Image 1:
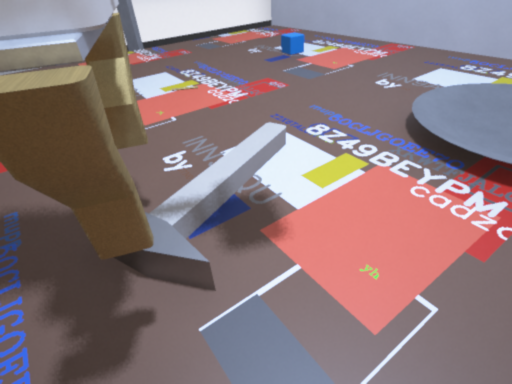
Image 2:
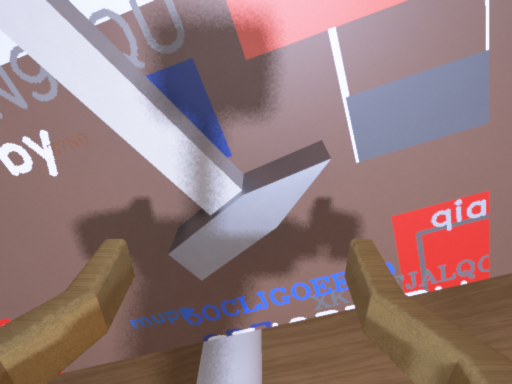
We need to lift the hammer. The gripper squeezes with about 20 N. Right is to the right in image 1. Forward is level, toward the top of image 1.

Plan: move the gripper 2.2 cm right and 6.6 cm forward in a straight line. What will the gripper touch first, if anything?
Nothing
